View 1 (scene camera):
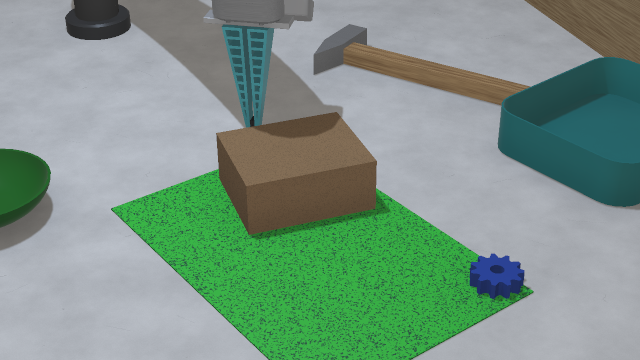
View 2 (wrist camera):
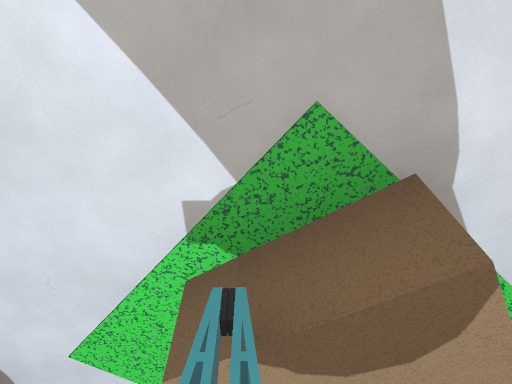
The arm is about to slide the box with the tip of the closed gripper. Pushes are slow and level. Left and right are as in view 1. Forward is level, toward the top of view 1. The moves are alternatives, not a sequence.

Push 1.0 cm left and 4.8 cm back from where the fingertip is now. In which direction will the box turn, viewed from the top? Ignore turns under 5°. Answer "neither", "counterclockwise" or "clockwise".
counterclockwise

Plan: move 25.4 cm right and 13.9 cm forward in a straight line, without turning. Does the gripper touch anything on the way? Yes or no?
No

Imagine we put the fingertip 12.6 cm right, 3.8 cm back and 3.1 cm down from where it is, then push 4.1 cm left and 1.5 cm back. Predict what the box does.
It slides along with almost no turn.

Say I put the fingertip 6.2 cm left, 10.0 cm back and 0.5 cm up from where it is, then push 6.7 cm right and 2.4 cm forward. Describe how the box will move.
It slides along with almost no turn.

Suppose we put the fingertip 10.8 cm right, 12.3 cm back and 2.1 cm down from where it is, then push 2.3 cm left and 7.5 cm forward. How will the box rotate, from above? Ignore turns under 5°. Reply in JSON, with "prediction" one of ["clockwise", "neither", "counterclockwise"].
{"prediction": "counterclockwise"}

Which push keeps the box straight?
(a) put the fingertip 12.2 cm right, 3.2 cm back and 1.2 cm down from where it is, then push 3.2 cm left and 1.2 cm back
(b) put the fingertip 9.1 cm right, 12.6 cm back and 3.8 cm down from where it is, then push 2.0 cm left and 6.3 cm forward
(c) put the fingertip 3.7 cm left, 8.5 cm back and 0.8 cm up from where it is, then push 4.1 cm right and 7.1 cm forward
(a)

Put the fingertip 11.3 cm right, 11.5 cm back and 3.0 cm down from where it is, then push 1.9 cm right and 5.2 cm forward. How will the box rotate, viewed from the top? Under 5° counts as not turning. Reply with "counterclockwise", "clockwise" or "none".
counterclockwise

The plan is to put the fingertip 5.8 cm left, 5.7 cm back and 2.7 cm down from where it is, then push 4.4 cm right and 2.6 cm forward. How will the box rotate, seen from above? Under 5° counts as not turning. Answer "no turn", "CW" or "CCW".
CW

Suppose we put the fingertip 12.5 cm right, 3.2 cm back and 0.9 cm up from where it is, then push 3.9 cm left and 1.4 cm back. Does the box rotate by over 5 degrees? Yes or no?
No
